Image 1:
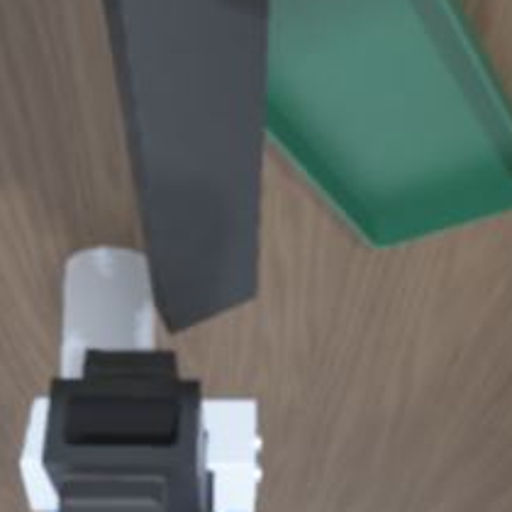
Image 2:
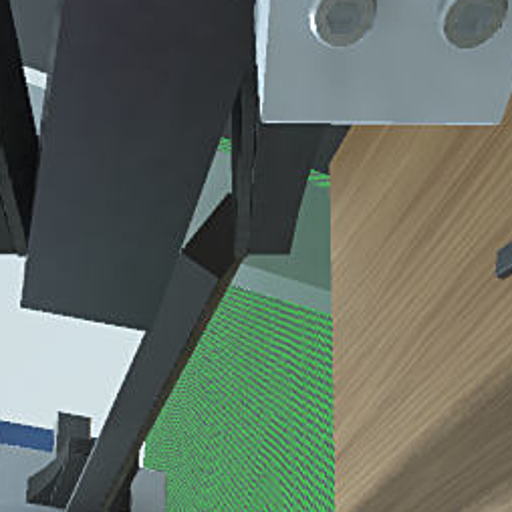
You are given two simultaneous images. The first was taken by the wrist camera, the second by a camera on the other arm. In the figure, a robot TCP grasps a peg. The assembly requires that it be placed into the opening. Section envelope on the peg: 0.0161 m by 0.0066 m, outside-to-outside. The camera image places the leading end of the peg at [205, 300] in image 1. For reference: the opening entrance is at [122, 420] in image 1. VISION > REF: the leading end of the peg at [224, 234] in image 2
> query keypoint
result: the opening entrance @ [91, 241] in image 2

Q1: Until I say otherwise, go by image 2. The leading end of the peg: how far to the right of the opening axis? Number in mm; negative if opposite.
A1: +16
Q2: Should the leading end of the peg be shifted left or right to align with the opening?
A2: left
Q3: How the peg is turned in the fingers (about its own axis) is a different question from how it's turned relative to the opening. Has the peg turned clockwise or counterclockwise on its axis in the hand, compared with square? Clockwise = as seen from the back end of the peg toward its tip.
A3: counterclockwise
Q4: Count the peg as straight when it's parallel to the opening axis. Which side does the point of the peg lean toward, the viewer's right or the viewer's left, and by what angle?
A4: The viewer's right, 3.2°
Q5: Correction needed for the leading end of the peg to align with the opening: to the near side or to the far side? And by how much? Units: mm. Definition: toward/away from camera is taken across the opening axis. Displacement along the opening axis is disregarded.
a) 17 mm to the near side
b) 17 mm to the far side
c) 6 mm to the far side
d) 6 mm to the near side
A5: a
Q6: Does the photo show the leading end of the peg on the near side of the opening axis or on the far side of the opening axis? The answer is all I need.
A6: far side
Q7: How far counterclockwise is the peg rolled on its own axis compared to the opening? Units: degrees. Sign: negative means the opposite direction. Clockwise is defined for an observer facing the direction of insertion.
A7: +27.7
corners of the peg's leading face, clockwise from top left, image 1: [152, 304], [240, 265], [258, 297], [169, 336]
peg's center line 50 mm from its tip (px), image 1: [193, 112]
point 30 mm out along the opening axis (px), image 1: [98, 332]
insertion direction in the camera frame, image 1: [-0.02, 0.48, 0.88]
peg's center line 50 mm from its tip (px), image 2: [130, 423]
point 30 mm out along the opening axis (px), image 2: [58, 386]
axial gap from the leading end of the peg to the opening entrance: 6 mm
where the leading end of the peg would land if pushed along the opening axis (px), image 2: [238, 201]
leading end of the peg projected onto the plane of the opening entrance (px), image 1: [206, 317]
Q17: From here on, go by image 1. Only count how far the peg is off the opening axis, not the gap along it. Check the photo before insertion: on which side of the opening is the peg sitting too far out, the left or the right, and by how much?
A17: The right, 16 mm
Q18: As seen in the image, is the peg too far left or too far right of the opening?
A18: Too far right
